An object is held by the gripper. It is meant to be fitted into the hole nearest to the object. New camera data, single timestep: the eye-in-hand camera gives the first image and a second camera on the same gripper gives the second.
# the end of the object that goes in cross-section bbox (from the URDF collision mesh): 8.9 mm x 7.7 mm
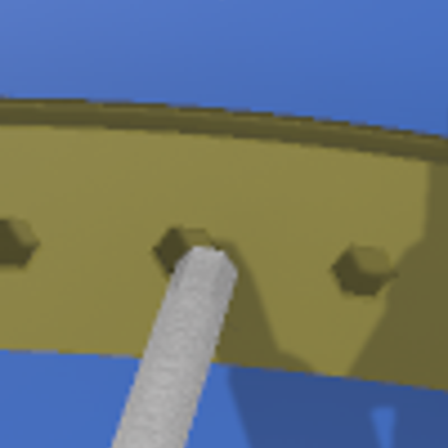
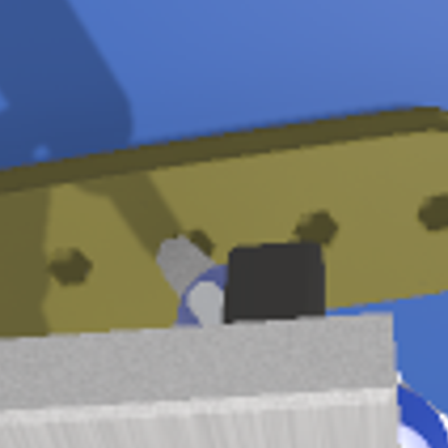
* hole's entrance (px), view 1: (186, 255)
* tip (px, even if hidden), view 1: (208, 265)
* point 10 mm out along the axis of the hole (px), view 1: (184, 284)
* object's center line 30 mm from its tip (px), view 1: (159, 411)
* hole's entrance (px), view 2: (191, 249)
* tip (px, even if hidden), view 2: (176, 256)
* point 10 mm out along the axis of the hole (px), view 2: (192, 273)
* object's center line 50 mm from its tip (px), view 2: (219, 305)
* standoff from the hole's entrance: 2 mm
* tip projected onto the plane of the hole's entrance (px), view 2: (176, 251)
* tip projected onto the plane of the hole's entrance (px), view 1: (208, 258)
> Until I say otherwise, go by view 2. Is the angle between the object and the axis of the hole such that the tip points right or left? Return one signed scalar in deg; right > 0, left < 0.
-8
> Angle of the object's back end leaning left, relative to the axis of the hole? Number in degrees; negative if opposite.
-8
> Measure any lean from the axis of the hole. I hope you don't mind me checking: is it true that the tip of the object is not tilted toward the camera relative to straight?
Yes
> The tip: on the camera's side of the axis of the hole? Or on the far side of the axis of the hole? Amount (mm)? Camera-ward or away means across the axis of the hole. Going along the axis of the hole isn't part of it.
0 mm
